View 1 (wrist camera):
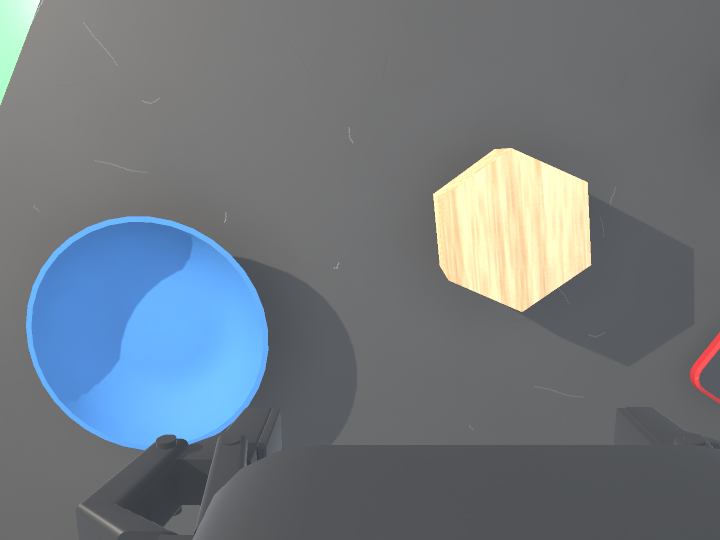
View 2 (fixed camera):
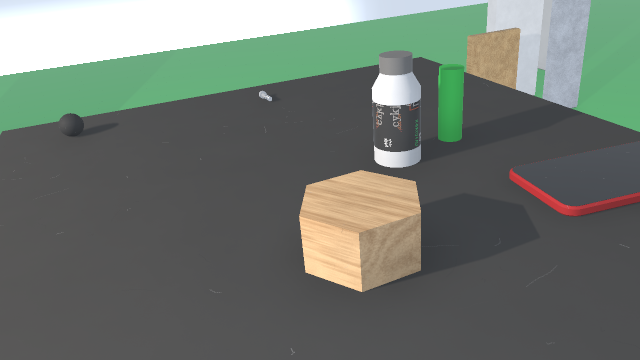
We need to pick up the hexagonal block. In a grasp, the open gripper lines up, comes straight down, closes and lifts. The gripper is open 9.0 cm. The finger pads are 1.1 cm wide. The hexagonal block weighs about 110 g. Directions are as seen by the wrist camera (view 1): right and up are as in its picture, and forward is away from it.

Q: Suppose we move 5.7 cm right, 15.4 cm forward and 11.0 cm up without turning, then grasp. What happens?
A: A finger catches its edge, and pushes it aside.

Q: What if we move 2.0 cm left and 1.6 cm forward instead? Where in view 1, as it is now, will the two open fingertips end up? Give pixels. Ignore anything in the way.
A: (221, 412) and (522, 411)

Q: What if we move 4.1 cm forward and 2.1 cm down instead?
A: (297, 457) and (561, 457)

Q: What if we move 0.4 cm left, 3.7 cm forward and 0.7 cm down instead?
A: (285, 417) and (555, 417)

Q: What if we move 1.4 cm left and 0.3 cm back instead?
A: (227, 430) and (566, 430)

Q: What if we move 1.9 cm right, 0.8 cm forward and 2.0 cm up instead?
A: (349, 351) and (668, 350)

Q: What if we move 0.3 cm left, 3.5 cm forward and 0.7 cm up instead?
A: (287, 377) and (560, 376)
